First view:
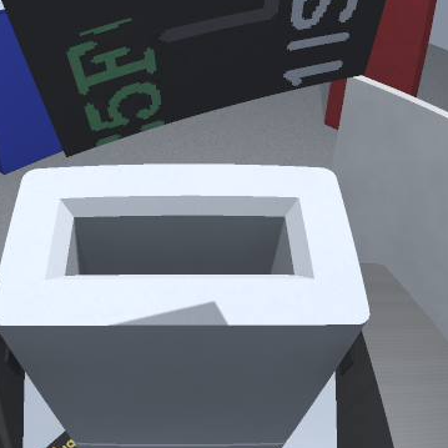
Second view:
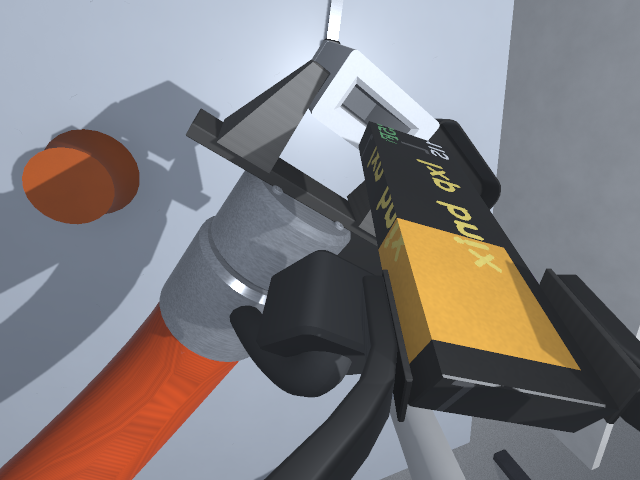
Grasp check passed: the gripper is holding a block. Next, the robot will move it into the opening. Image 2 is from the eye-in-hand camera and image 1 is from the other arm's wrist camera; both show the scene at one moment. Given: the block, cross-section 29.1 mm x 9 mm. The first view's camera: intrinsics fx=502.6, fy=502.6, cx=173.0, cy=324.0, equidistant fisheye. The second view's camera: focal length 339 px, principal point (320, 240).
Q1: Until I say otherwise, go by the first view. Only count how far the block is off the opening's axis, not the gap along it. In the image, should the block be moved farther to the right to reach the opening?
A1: No

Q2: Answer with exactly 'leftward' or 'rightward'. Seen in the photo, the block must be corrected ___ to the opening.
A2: leftward

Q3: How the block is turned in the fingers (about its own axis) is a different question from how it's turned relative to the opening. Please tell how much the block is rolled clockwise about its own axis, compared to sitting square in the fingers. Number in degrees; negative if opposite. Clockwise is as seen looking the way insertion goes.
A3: +19.8

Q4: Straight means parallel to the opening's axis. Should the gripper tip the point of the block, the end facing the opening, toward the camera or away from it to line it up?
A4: Toward the camera

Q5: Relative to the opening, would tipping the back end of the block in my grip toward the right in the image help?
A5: Yes

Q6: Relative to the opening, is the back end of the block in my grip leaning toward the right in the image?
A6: No

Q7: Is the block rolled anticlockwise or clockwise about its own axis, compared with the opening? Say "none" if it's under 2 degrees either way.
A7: anticlockwise

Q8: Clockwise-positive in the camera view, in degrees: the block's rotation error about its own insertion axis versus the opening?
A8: -18.9°

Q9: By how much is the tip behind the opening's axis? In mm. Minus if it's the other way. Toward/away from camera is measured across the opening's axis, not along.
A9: -1

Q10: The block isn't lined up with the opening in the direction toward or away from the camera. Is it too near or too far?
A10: Too near
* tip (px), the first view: (207, 77)
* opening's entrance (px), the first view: (179, 234)
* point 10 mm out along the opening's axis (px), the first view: (179, 180)
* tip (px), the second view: (403, 146)
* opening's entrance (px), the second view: (378, 119)
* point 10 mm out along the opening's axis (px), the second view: (386, 126)
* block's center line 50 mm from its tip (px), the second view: (443, 240)
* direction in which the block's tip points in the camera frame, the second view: [0.00, -0.64, 0.77]
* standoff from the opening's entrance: 25 mm
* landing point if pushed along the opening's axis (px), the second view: (380, 126)
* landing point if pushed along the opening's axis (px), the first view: (199, 242)
